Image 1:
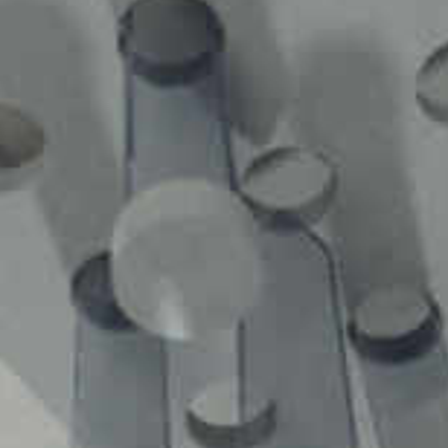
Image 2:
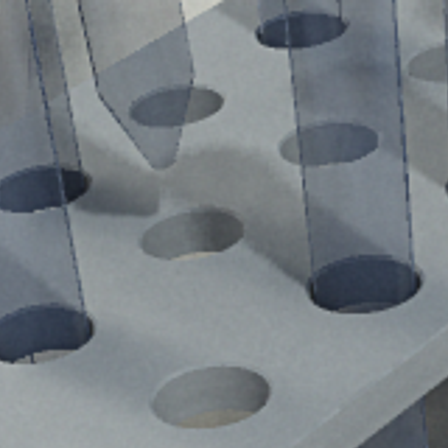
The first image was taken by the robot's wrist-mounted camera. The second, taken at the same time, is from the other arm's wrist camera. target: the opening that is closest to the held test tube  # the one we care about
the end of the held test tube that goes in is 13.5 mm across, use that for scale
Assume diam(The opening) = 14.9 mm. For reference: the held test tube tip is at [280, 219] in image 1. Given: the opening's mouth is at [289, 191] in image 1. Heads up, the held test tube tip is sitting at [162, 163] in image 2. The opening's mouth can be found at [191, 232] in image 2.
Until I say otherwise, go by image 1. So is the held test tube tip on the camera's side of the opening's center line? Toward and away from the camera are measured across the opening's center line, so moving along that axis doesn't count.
Yes
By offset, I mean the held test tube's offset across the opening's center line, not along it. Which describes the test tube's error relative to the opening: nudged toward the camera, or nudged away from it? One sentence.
It's nudged toward the camera.
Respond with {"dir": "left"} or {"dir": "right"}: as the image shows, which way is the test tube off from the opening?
{"dir": "left"}
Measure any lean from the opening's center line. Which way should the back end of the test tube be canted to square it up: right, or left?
It should be canted right.
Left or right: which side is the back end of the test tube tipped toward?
Left
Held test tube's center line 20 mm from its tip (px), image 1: [287, 301]
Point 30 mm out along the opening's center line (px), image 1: [311, 309]
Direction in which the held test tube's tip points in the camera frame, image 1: [0.00, -0.44, 0.90]
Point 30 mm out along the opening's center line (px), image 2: [162, 30]
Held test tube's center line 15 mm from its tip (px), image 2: [141, 63]
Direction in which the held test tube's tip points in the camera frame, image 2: [0.21, 0.75, 0.63]
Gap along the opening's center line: 10.5 mm
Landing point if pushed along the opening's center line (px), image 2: [173, 231]
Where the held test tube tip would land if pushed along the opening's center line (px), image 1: [273, 181]
